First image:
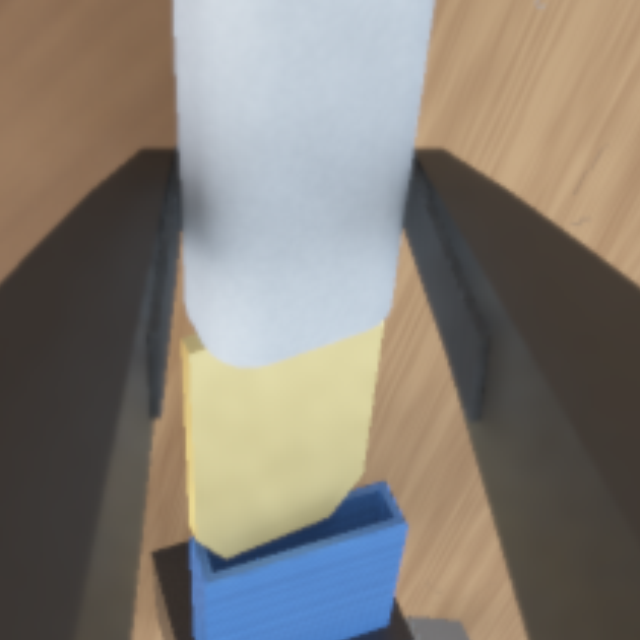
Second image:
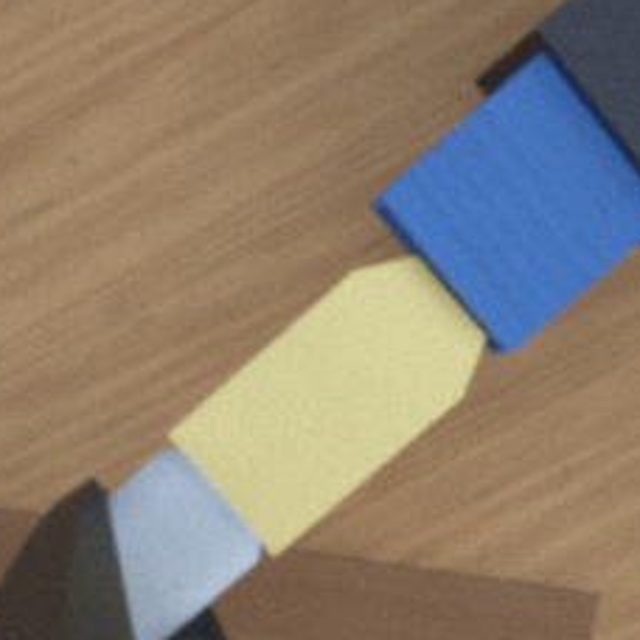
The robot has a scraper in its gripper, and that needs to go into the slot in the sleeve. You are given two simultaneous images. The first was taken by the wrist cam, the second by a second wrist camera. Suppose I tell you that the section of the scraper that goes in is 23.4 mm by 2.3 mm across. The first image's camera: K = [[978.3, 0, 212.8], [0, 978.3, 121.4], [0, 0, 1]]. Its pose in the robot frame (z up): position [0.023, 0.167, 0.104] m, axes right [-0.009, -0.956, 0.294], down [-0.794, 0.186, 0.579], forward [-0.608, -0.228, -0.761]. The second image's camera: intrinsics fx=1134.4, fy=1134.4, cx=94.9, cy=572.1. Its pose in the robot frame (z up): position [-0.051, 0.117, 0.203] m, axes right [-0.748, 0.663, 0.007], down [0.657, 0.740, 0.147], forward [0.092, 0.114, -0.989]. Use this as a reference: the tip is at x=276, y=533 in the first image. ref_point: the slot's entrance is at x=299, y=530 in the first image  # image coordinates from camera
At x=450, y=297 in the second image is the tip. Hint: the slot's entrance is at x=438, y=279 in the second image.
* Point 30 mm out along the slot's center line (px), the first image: x=311, y=388
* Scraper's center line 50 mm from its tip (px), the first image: x=290, y=262
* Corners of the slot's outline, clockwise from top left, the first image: x=202, y=542, x=380, y=489, x=394, y=518, x=212, y=573
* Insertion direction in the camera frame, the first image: [0.01, 0.79, 0.61]
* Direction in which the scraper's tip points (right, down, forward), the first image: [0.01, 0.80, 0.59]
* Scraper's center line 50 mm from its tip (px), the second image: x=181, y=529
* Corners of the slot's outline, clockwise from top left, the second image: x=376, y=211, x=384, y=205, x=500, y=347, x=489, y=348
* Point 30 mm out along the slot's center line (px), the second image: x=275, y=421
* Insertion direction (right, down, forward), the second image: [0.75, -0.66, -0.09]
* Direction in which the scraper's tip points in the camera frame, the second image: [0.75, -0.65, -0.11]
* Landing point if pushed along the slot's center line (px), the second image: x=451, y=296
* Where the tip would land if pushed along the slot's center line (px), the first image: x=276, y=534

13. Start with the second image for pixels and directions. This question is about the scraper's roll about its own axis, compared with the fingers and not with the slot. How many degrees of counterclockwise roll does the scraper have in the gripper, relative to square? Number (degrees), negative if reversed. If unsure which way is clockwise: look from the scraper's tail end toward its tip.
24

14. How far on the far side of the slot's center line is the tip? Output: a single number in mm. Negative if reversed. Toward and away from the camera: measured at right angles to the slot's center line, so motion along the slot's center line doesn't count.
0.8

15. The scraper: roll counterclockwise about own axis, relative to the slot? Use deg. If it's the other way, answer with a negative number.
6

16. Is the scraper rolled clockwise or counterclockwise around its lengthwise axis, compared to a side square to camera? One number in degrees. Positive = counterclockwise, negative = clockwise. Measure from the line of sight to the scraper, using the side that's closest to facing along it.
-2

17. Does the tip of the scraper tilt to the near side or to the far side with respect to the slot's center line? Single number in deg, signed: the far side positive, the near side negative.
-1

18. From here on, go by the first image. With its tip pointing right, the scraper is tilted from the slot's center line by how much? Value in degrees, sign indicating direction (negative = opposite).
0
